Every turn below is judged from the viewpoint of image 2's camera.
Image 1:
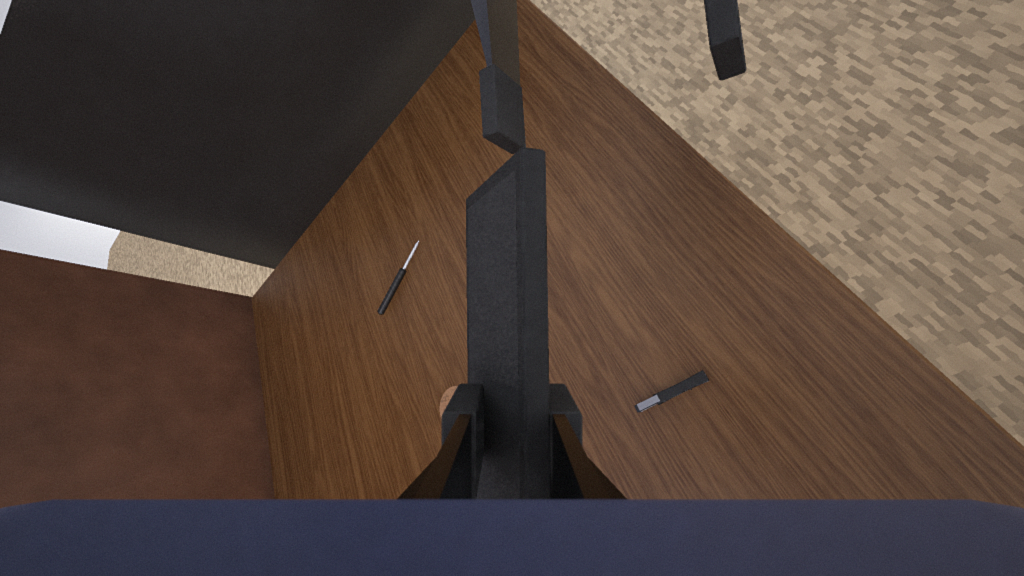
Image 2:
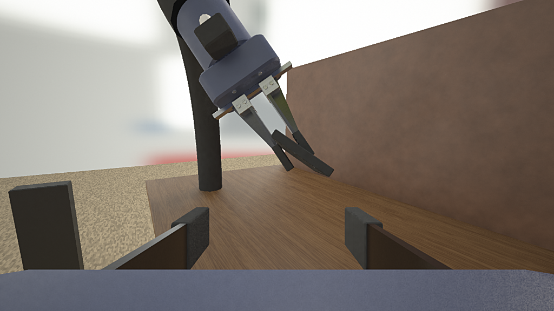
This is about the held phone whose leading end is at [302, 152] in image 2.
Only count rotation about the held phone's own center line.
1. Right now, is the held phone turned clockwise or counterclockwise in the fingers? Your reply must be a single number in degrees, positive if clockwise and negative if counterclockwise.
-21.0
